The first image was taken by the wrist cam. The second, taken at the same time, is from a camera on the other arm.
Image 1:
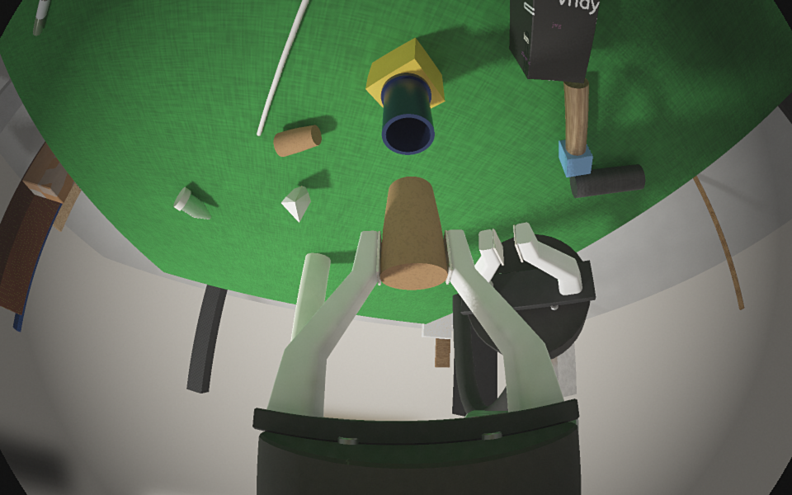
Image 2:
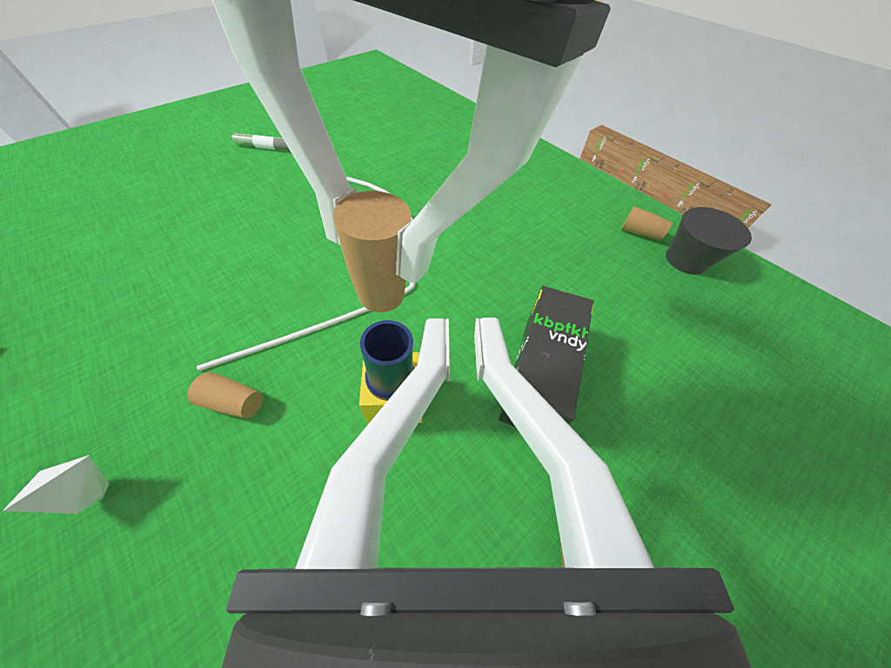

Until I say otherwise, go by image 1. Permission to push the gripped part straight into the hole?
Yes. It's lined up and straight, so guide it straight in.
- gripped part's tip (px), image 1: [410, 191]
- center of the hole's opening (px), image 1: [408, 135]
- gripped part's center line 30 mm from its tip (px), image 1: [413, 256]
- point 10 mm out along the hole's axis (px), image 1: [408, 148]
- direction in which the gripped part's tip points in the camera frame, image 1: [0.00, -0.87, 0.50]
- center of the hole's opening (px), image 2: [386, 341]
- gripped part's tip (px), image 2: [381, 294]
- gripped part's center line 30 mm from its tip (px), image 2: [375, 235]
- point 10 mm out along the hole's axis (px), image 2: [385, 331]
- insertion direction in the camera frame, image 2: [-0.10, 0.53, 0.84]
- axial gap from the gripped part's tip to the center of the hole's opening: 37.6 mm
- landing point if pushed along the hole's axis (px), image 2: [386, 341]
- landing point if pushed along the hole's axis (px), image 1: [408, 135]
